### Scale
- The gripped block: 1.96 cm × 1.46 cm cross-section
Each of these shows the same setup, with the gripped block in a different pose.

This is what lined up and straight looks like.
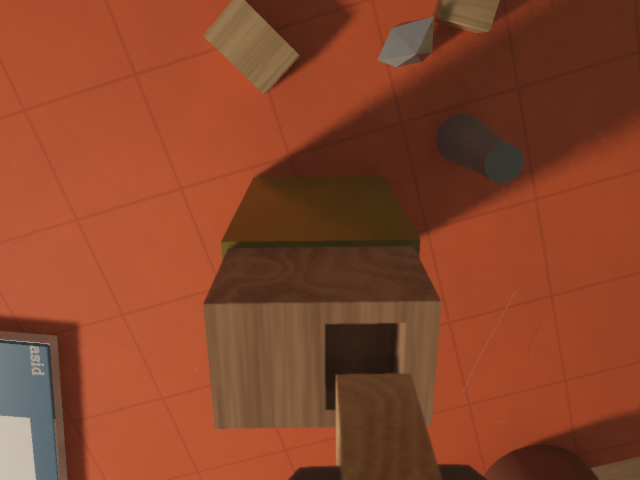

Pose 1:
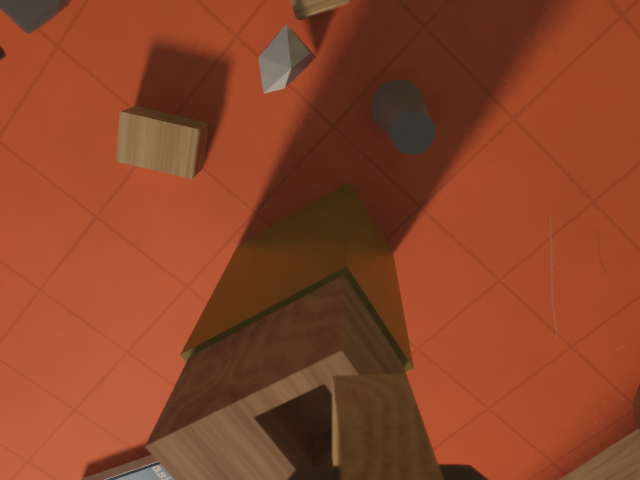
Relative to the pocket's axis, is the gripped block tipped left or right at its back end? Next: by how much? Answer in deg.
6 degrees right

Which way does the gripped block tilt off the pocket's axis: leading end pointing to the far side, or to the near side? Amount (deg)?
3 degrees to the far side

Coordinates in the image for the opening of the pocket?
[316, 437]

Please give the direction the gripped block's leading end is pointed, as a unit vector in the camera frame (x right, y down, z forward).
[-0.05, -0.32, 0.94]

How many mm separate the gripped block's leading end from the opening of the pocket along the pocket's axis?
5 mm

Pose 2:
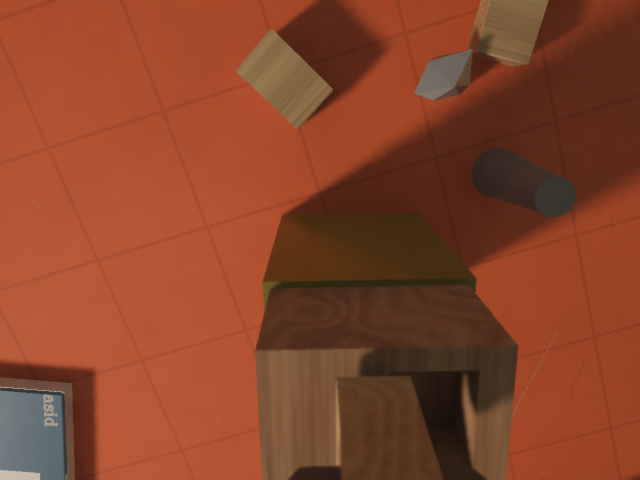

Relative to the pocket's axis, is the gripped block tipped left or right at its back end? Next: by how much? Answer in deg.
0 degrees

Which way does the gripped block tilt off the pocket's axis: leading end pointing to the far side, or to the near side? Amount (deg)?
1 degree to the near side

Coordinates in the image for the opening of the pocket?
[432, 421]

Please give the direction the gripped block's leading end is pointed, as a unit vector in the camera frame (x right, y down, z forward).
[-0.01, -0.29, 0.96]

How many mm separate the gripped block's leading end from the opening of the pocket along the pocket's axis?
2 mm

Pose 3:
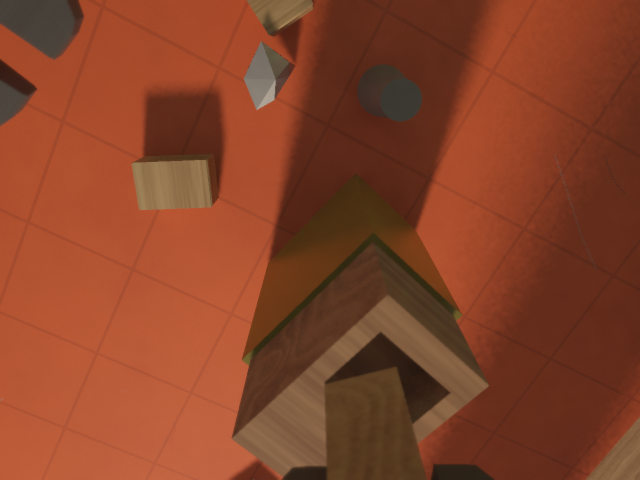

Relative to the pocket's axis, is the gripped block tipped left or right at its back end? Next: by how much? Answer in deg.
1 degree right

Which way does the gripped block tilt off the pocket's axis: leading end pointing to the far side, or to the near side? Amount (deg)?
1 degree to the near side

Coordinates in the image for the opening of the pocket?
[387, 387]

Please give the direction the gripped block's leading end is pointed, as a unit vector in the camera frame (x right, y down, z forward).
[-0.01, -0.34, 0.94]

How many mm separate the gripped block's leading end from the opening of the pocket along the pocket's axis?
15 mm

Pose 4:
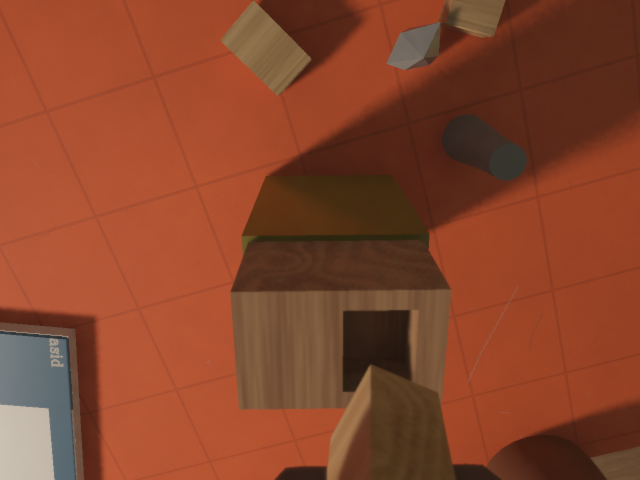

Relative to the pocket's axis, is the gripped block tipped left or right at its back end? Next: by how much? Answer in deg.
6 degrees left

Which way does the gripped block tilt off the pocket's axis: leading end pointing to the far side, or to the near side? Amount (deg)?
1 degree to the far side

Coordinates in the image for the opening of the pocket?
[379, 352]

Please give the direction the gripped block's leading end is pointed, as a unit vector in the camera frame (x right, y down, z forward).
[0.09, -0.34, 0.94]

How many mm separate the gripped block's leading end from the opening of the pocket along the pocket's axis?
25 mm

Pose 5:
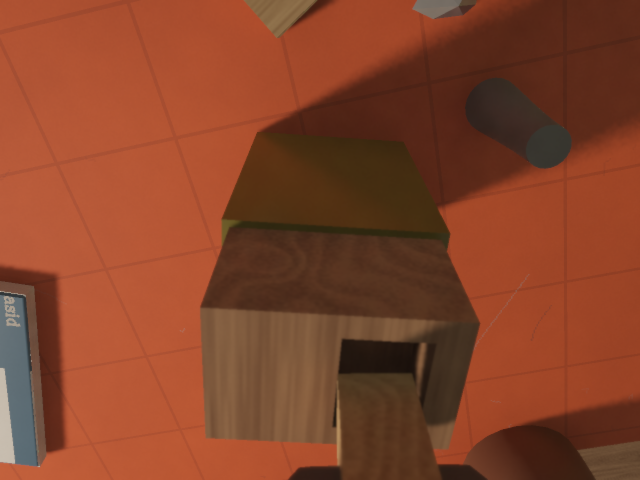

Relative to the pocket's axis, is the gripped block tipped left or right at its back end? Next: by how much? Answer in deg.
1 degree right

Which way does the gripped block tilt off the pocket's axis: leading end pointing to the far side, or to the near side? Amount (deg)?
7 degrees to the far side

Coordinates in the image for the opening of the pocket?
[381, 387]

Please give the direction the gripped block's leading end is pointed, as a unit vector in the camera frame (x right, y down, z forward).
[0.00, -0.34, 0.94]

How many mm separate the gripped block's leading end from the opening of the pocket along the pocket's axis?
2 mm
